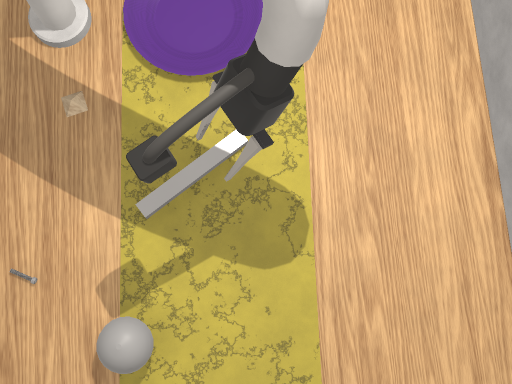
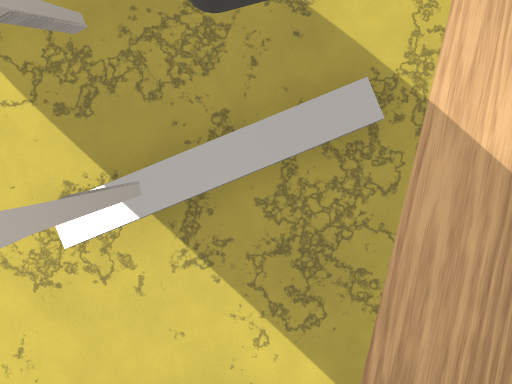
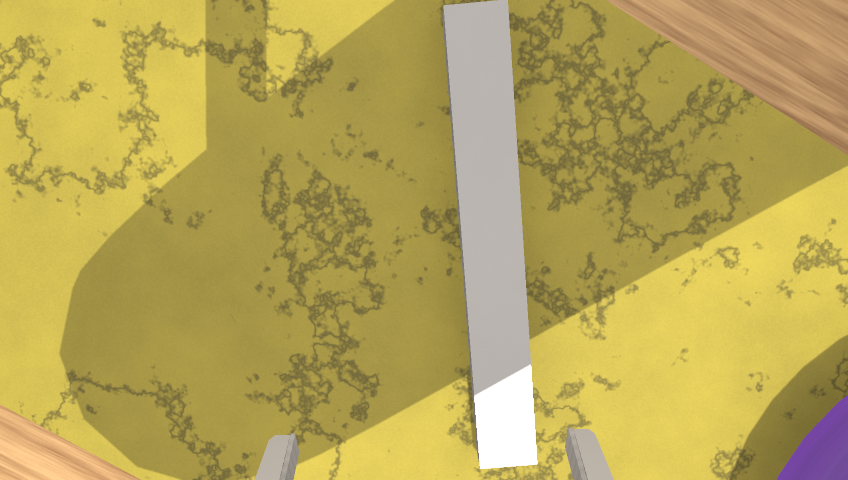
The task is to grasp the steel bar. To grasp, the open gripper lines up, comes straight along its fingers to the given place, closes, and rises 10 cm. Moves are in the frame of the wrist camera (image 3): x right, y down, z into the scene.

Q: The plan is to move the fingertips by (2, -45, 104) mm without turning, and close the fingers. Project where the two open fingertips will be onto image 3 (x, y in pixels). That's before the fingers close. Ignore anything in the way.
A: (360, 239) and (505, 236)

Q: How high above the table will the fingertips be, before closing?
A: 4 mm

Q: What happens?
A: A finger hits the steel bar on the way in.
